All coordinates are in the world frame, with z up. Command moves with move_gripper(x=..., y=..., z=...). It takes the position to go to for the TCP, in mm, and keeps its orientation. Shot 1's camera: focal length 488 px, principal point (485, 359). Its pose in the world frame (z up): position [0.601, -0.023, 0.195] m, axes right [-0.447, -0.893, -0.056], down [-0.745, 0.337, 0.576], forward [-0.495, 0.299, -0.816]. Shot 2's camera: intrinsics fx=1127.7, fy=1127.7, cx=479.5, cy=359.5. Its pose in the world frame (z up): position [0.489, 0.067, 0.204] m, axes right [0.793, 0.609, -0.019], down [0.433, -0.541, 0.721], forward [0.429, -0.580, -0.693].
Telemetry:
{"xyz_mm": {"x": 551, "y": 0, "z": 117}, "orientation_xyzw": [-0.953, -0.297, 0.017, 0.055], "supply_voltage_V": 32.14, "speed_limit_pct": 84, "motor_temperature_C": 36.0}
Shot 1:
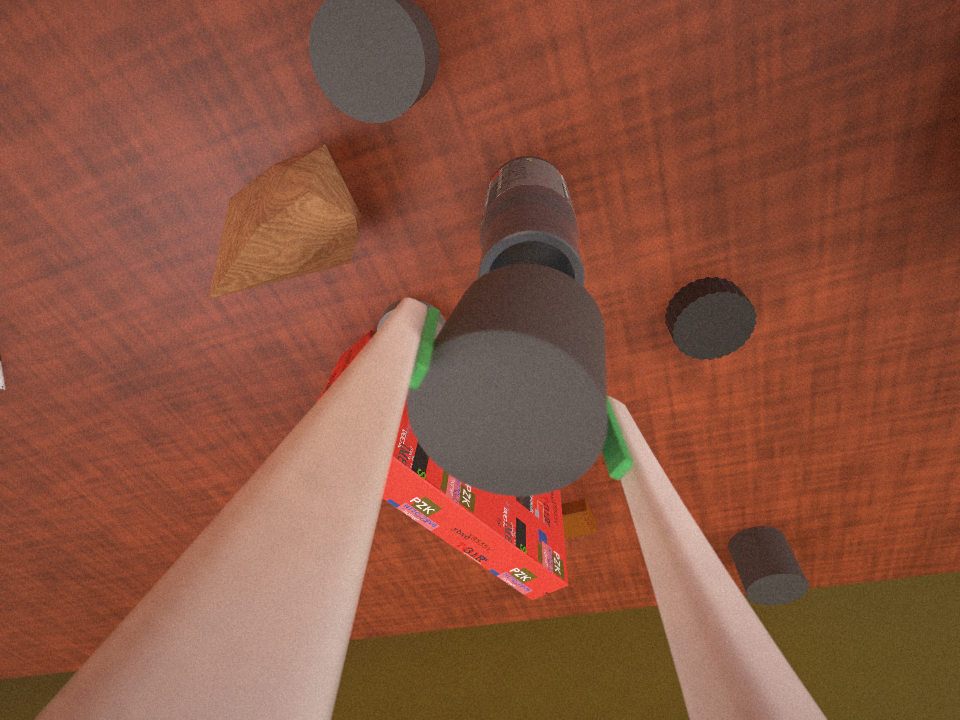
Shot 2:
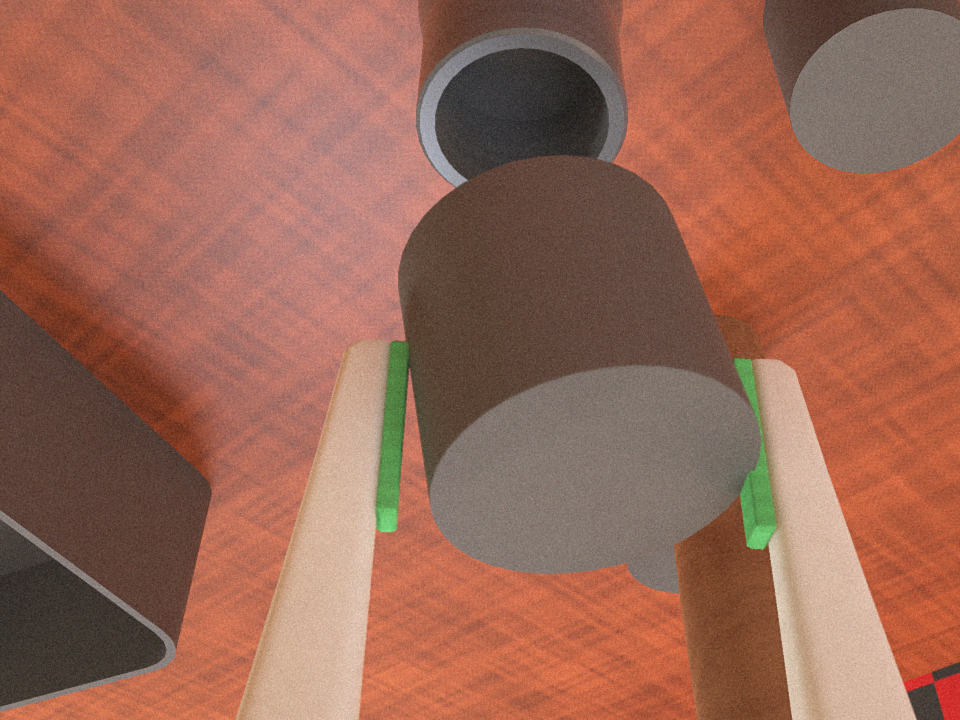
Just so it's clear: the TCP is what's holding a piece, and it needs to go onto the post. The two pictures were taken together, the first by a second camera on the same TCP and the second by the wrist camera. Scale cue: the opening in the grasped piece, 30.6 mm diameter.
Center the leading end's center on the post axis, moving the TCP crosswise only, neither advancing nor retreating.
move_gripper(x=549, y=-1, z=117)
